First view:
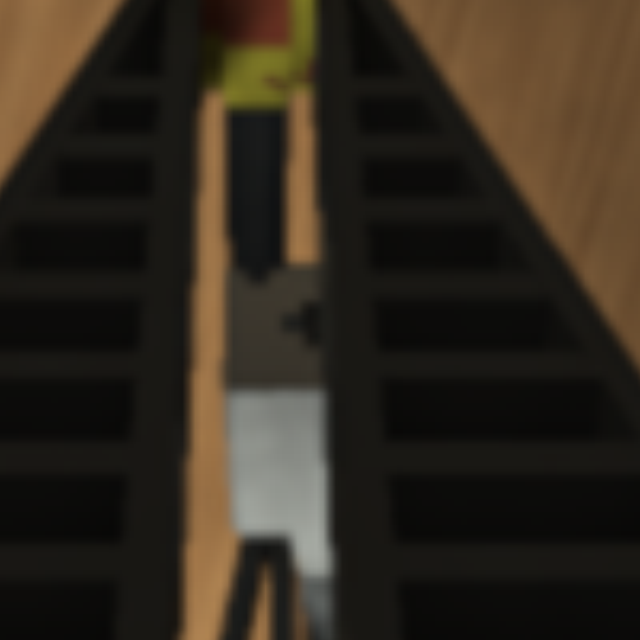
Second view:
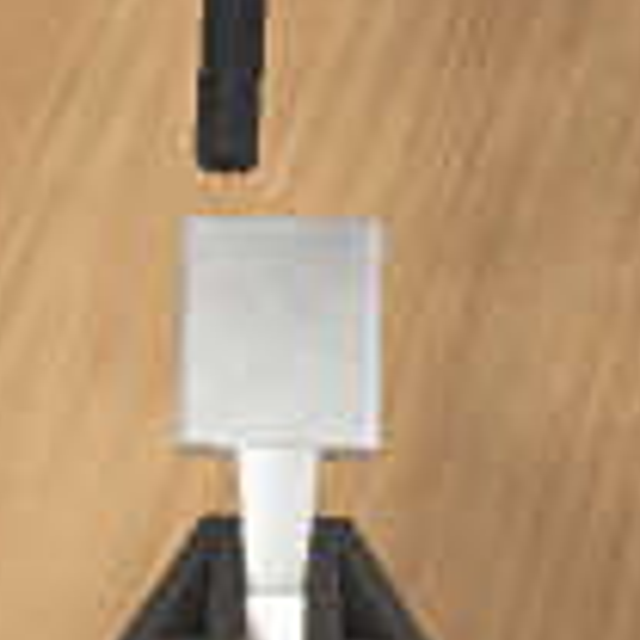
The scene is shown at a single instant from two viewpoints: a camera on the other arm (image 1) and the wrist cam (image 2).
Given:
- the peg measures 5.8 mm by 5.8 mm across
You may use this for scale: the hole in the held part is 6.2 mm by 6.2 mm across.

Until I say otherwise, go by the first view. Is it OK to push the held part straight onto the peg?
No. Swing the held part's back end 2° left, pivoting on its leading end. Move the held part 5 mm left and 1 mm away from the camera. Then push it straight on.

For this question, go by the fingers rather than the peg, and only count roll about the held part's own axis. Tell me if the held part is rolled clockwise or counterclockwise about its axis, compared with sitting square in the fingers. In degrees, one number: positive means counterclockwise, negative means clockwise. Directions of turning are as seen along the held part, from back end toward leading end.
0
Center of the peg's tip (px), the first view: (257, 269)
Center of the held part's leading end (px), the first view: (314, 322)
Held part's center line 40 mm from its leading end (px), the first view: (322, 595)
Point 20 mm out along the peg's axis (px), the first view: (257, 419)
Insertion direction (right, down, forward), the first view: [0.00, -0.82, -0.57]
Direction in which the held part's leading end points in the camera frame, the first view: [-0.04, -0.82, -0.57]
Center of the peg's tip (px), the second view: (225, 173)
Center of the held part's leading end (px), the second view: (282, 234)
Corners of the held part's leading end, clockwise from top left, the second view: (180, 213), (384, 217), (374, 253), (188, 249)
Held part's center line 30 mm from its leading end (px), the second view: (275, 572)
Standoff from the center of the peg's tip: 5 mm
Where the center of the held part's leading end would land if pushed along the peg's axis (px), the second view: (285, 173)
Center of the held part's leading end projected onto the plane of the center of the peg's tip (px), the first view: (315, 280)

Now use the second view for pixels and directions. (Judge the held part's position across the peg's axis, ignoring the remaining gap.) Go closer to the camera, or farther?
Farther.
